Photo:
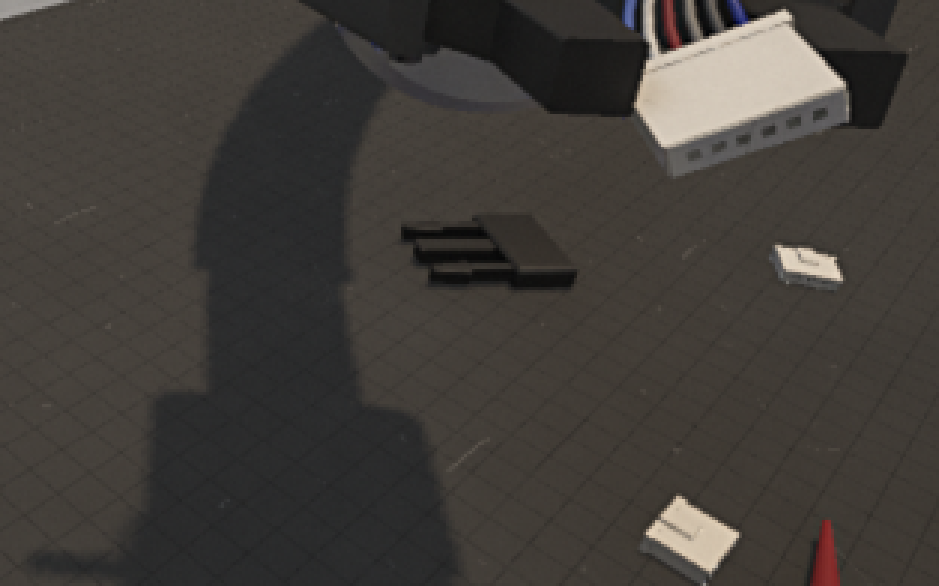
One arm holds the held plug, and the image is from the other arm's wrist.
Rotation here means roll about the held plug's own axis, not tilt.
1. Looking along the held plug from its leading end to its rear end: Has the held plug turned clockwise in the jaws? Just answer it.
No
